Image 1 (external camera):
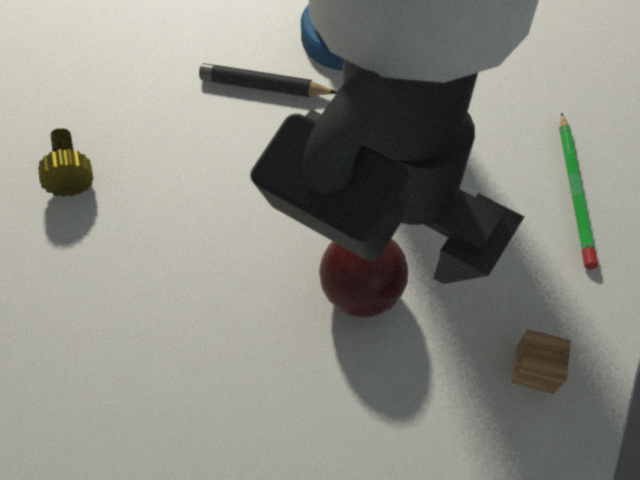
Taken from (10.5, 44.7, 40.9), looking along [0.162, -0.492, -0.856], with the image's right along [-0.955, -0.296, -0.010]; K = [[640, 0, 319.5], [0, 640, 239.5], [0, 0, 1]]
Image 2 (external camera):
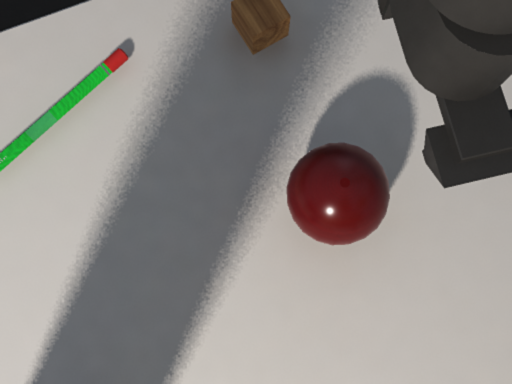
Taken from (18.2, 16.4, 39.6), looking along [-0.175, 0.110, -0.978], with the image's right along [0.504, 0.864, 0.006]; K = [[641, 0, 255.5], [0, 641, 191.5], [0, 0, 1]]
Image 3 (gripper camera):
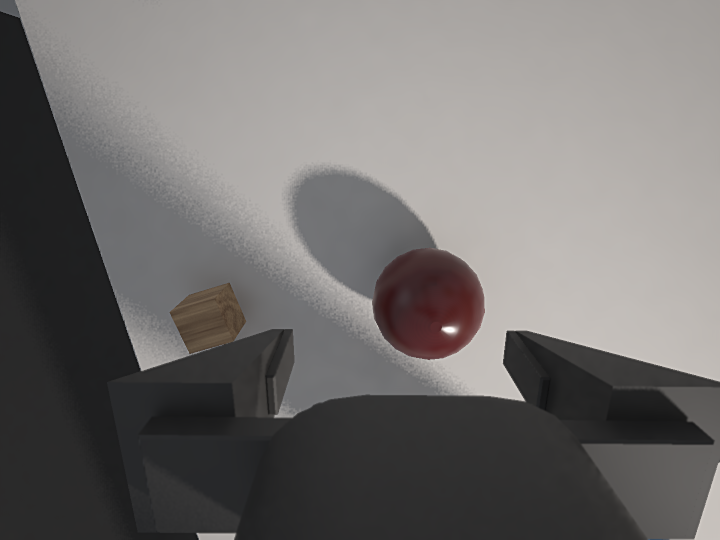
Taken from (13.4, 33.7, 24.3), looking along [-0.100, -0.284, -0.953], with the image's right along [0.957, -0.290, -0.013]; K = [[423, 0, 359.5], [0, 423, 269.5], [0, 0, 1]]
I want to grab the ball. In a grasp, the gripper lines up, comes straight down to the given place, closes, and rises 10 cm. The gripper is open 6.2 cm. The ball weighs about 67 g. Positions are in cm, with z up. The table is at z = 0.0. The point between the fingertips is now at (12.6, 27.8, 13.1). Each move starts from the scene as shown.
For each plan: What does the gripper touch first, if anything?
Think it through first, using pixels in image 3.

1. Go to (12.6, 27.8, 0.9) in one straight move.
Path of the gripper's tip: (398, 346) to (382, 245)
Height above the table: 13.1 cm to 0.9 cm
After 8.3 cm, a finger hits the ball at (450, 274).
Answer: The ball

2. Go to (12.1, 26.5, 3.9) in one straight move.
Path of the gripper's tip: (398, 346) to (382, 285)
Height above the table: 13.1 cm to 3.9 cm
After 7.5 cm, a finger hits the ball at (450, 303).
Answer: The ball

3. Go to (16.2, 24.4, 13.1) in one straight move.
Path of the gripper's tip: (398, 346) to (541, 412)
Height above the table: 13.1 cm to 13.1 cm
Nothing is in the way.
Answer: Nothing

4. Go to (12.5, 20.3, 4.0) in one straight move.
Path of the gripper's tip: (398, 346) to (420, 385)
Height above the table: 13.1 cm to 4.0 cm
Nothing is in the way.
Answer: Nothing

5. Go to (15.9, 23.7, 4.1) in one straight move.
Path of the gripper's tip: (398, 346) to (468, 316)
Height above the table: 13.1 cm to 4.1 cm
After 8.9 cm, a finger hits the ball at (397, 320).
Answer: The ball
